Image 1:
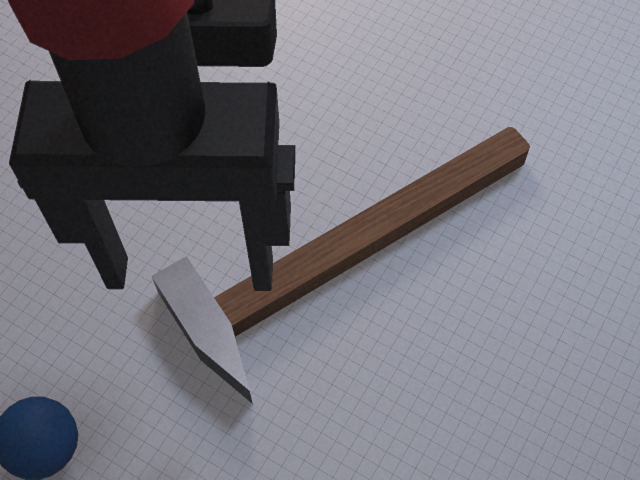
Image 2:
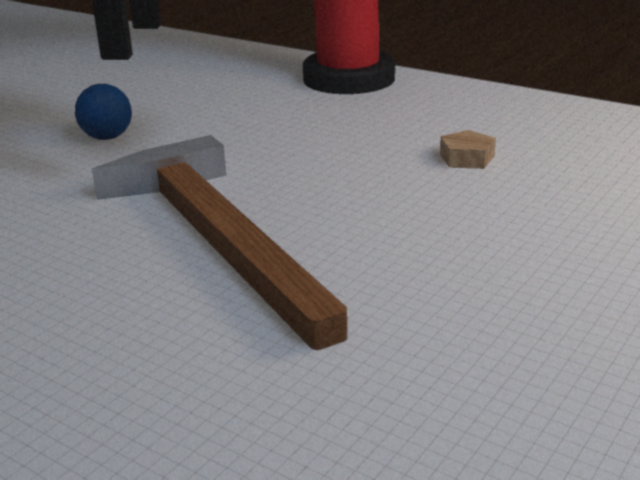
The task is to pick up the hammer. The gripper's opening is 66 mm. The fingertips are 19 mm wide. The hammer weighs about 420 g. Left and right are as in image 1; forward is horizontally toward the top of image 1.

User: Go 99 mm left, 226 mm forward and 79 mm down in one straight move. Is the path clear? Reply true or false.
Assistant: true
